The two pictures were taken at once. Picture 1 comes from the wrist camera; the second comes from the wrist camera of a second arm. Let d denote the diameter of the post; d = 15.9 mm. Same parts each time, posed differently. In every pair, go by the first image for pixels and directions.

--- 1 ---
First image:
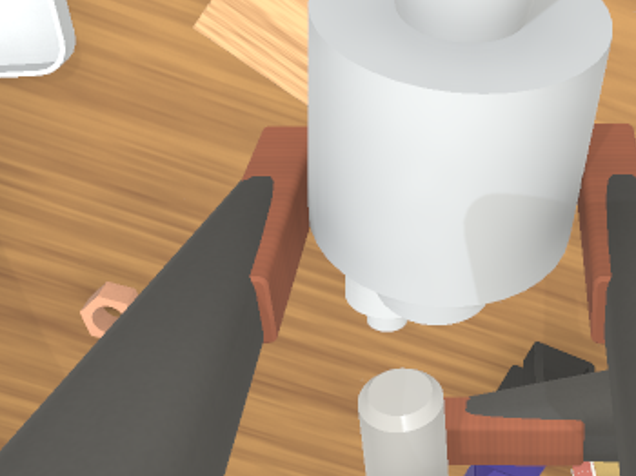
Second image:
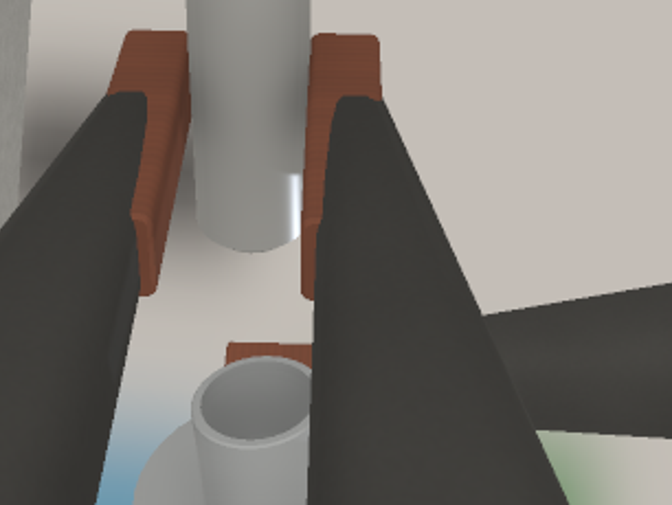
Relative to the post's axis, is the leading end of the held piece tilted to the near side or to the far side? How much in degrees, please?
far side, 7°
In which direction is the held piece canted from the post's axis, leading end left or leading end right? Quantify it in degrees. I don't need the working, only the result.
left, 7°
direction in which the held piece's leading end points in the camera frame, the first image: [-0.09, 0.80, 0.59]

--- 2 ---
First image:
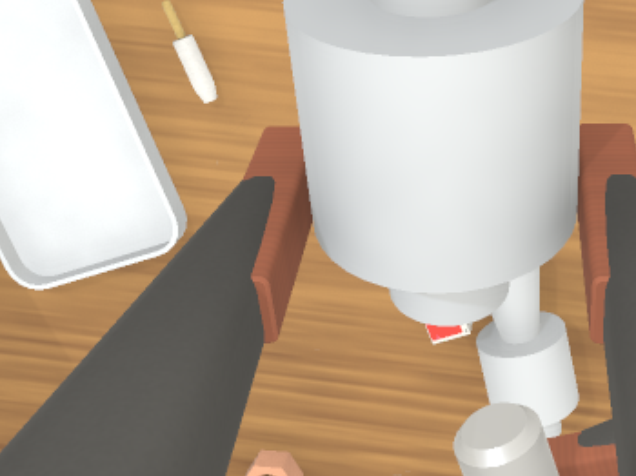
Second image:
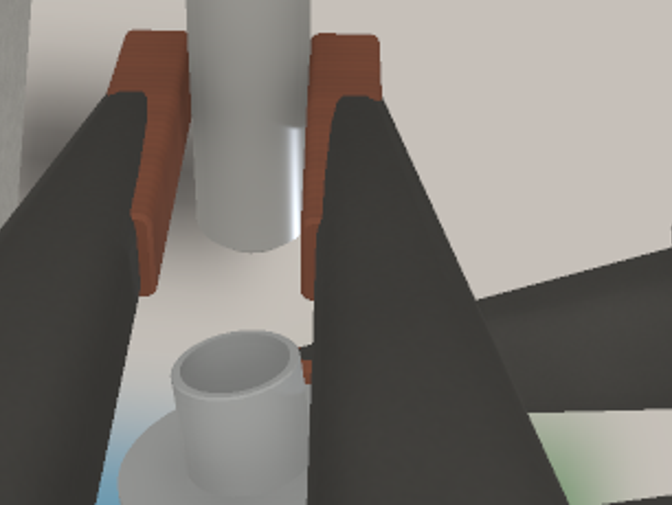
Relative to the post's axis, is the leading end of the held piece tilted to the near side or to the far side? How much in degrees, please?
far side, 12°
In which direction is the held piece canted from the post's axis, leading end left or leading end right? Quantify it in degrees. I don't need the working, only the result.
left, 13°
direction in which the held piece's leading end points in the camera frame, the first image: [0.03, 0.86, 0.51]

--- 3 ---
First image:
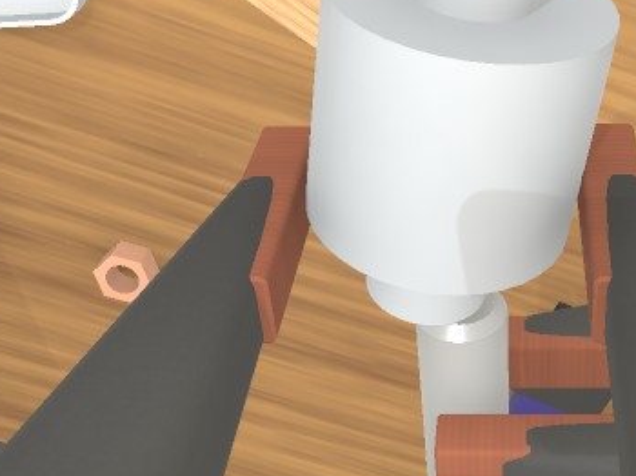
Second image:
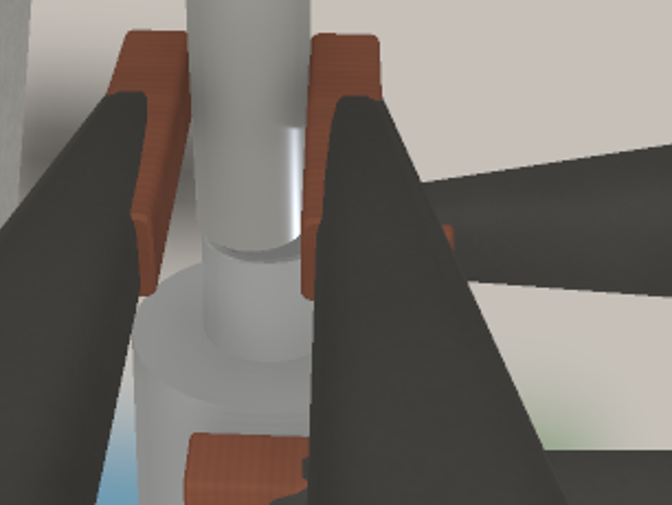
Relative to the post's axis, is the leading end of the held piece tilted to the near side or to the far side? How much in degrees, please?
far side, 1°
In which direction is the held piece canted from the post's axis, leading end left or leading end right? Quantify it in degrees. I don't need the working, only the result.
left, 10°
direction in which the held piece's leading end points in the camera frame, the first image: [-0.14, 0.85, 0.51]

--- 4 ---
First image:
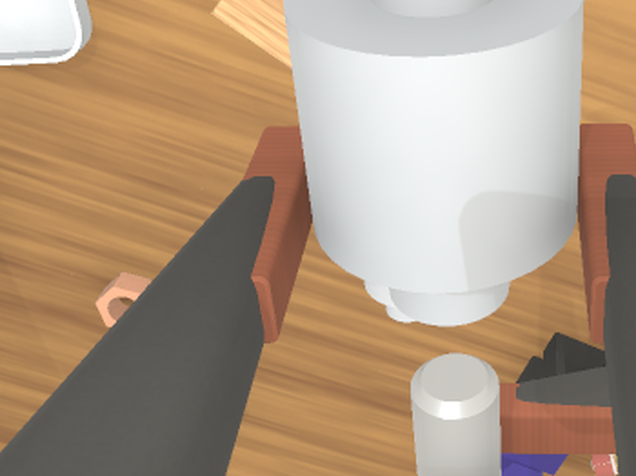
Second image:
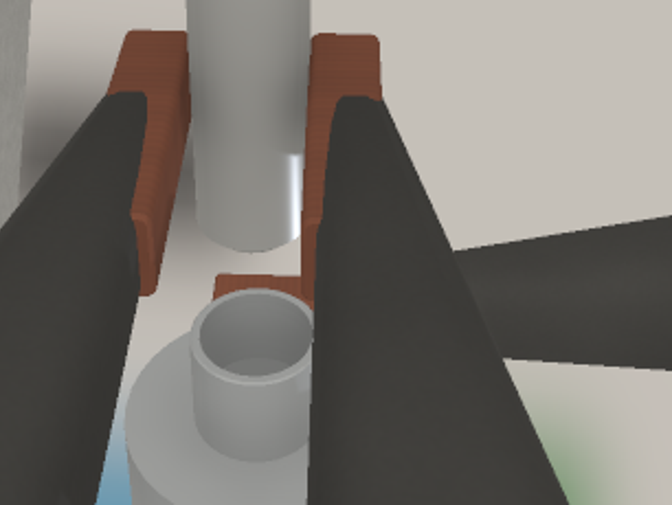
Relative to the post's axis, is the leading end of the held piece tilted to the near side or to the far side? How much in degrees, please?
0°
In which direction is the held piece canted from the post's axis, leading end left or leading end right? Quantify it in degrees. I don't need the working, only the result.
0°
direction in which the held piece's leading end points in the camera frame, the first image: [0.03, 0.86, 0.51]

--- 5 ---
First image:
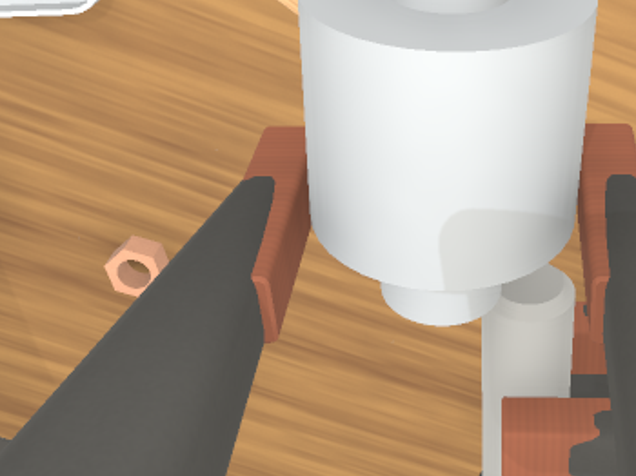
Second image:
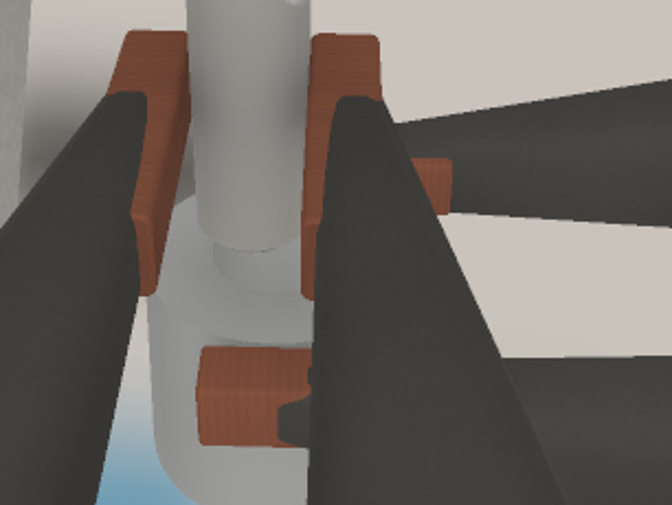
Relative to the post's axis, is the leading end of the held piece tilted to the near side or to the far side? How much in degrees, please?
near side, 1°
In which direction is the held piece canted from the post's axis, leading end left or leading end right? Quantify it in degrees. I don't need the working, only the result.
left, 3°
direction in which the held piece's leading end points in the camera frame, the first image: [-0.03, 0.87, 0.50]

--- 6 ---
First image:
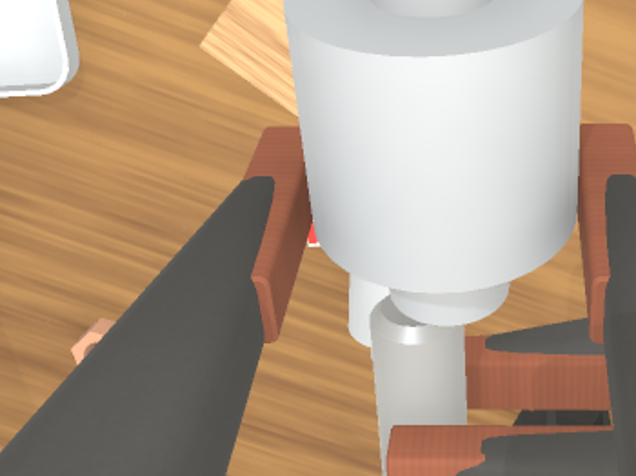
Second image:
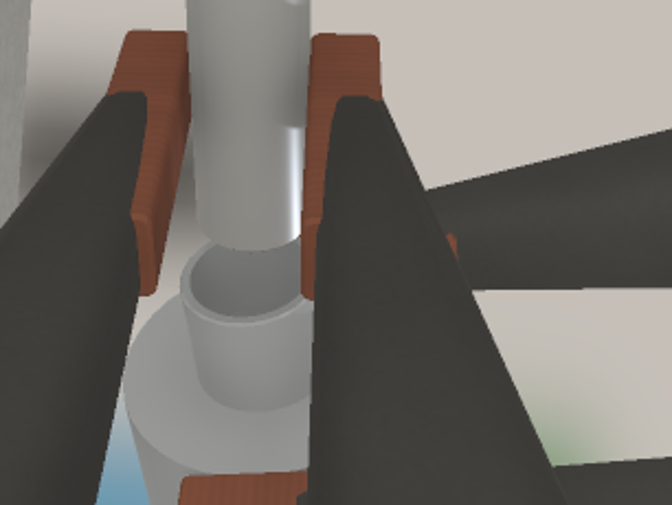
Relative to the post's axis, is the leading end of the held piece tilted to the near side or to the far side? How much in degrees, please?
far side, 6°
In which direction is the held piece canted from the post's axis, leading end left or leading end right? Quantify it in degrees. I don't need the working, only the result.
right, 1°
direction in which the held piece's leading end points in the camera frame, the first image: [0.03, 0.86, 0.51]
